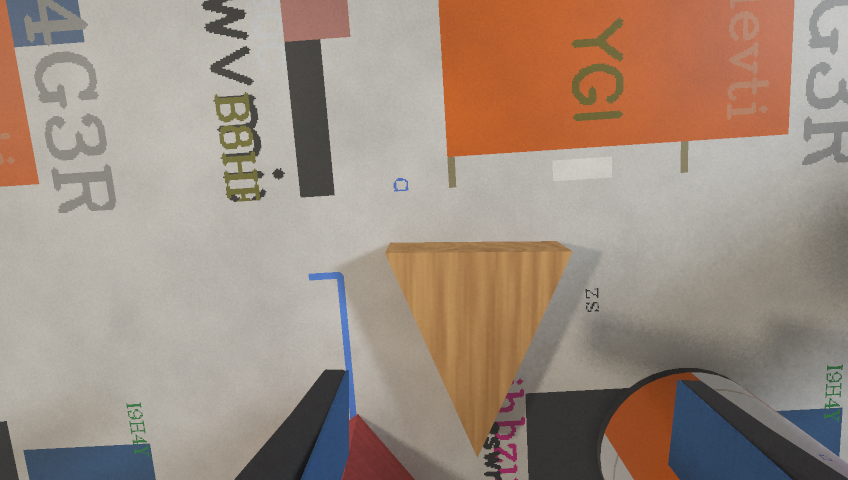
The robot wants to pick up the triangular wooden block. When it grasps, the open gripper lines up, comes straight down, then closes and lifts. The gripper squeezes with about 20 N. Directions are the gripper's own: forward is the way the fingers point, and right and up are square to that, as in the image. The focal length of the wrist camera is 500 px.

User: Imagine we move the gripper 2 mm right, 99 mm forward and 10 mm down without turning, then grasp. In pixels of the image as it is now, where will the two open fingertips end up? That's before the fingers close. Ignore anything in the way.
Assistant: [394, 315] and [559, 320]

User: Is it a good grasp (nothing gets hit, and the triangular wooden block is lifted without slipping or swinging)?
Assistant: Yes
